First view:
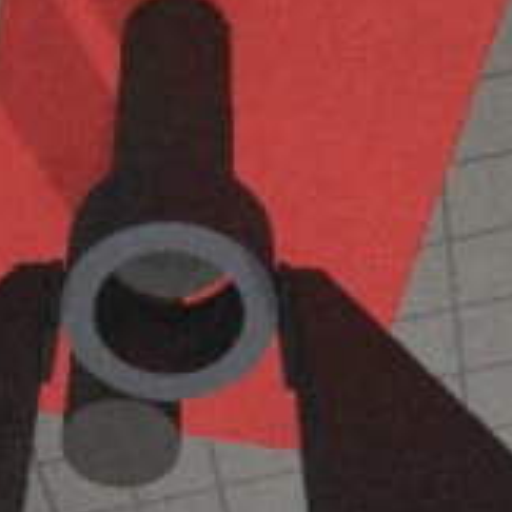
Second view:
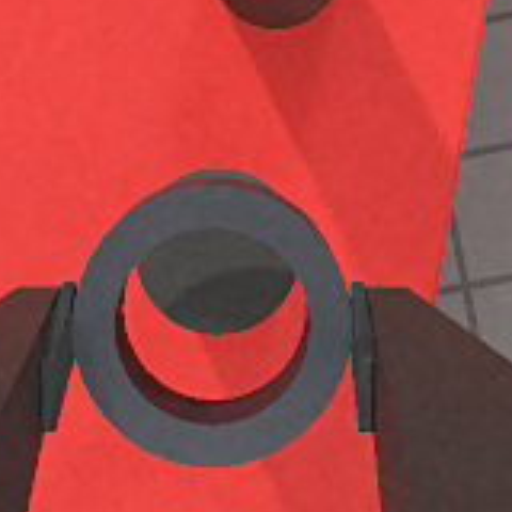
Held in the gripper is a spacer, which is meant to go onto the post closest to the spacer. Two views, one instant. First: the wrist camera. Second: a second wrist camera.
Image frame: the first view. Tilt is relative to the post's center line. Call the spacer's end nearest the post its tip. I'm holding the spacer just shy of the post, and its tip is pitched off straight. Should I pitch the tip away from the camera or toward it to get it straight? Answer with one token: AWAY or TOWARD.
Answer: TOWARD
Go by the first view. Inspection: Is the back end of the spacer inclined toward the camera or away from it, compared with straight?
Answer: The back end is inclined 3° toward the camera.
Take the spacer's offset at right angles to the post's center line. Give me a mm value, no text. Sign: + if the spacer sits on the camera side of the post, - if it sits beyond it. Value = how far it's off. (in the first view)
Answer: 4.2
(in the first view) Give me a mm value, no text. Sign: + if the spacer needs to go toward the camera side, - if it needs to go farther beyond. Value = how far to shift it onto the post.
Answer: -4.2
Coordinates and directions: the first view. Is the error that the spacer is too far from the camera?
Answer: No
